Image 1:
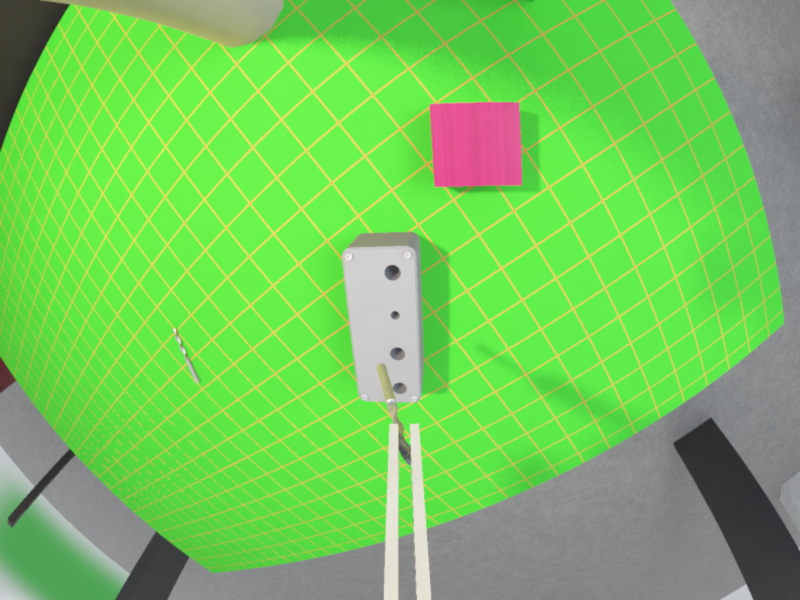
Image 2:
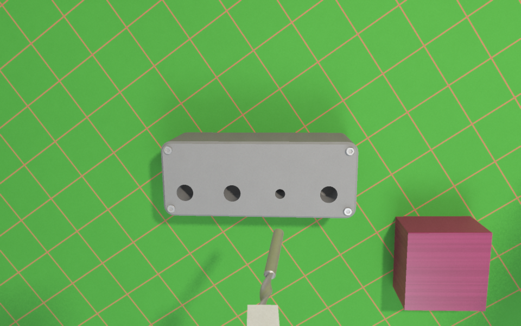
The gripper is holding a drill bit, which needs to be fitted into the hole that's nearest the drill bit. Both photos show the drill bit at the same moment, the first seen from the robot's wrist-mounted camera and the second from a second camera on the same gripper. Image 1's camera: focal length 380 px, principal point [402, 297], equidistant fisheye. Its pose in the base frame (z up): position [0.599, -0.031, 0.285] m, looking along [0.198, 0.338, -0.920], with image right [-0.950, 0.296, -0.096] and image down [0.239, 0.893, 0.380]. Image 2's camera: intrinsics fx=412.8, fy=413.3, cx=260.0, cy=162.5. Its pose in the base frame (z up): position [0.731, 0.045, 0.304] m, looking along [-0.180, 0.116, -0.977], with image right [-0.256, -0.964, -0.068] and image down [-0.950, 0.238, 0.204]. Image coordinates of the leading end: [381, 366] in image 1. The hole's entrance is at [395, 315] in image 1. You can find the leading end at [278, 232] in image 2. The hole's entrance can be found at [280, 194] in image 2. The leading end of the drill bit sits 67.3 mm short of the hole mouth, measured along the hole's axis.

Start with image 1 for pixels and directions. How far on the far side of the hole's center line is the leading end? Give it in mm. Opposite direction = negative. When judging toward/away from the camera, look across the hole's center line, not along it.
-0.8

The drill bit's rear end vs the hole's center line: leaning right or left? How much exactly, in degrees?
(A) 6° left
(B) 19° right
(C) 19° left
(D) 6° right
B

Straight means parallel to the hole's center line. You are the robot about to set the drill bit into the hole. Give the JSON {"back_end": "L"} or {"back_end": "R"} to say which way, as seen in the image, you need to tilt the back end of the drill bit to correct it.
{"back_end": "L"}
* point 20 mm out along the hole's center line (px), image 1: [391, 328]
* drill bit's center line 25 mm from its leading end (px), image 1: [389, 397]
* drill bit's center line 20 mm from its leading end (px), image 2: [272, 260]
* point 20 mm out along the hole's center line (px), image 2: [279, 203]
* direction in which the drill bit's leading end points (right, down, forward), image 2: [0.17, -0.49, 0.86]
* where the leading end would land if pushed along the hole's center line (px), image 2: [281, 194]
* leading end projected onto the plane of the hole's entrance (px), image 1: [395, 314]
